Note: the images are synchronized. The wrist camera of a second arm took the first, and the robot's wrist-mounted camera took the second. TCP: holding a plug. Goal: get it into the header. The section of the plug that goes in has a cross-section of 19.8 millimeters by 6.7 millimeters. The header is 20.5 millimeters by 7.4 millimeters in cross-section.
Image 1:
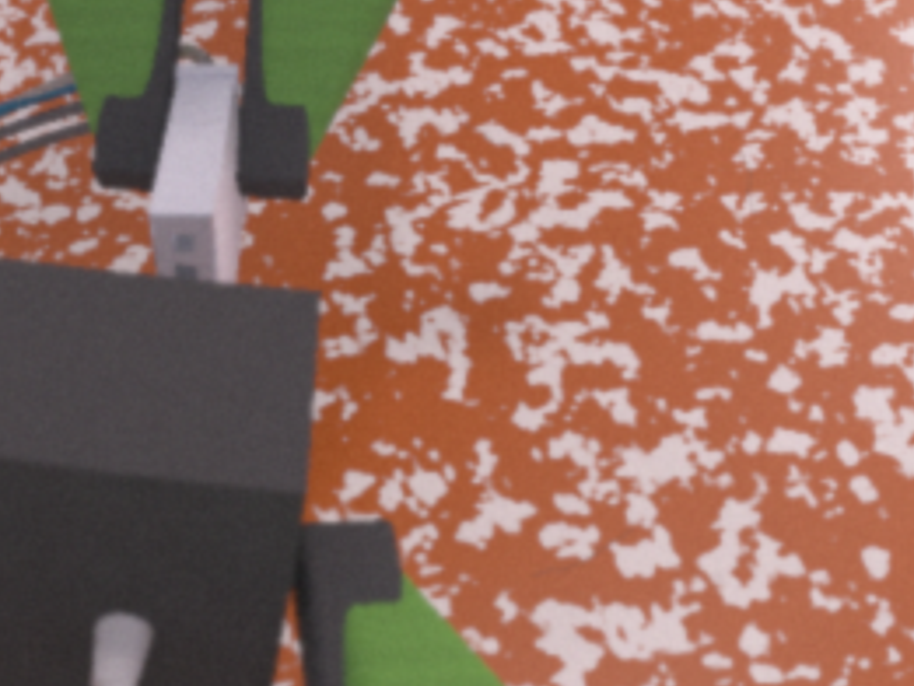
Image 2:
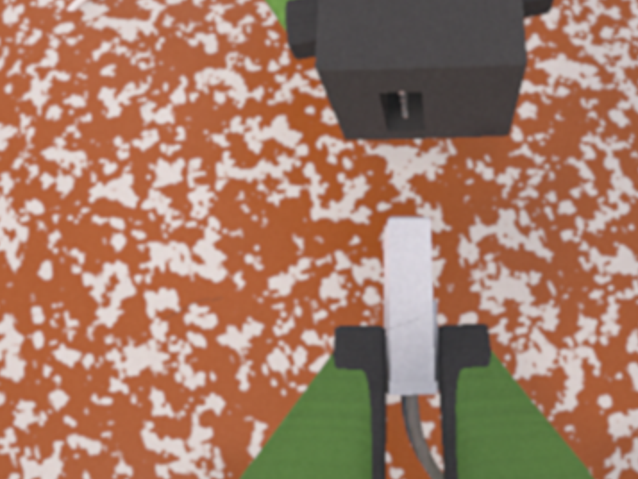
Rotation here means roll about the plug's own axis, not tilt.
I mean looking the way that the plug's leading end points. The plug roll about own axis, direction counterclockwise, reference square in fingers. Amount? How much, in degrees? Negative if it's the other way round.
-4.5

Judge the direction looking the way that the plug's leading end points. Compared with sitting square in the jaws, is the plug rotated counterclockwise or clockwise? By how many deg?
Clockwise, 4.5 degrees

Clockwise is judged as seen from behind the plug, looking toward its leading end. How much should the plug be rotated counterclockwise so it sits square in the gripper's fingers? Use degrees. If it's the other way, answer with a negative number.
4.5
